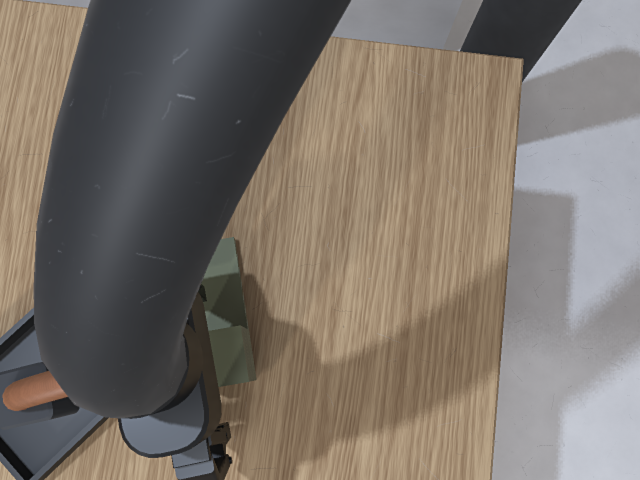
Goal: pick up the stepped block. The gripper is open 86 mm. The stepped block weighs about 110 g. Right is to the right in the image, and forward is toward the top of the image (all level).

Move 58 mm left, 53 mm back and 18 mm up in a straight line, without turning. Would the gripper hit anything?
No.
